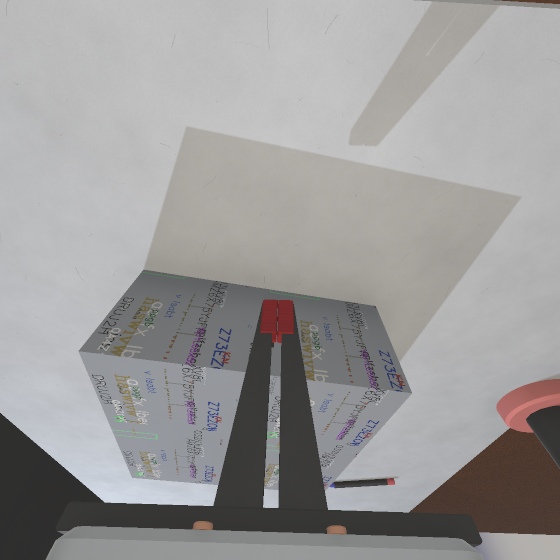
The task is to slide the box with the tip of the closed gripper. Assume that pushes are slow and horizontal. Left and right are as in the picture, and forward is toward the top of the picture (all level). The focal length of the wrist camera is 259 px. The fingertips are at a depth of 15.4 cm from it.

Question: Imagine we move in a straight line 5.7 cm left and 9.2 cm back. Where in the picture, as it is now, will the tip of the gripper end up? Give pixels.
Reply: [208, 389]

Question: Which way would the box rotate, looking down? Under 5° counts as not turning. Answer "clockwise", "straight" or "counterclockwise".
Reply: counterclockwise
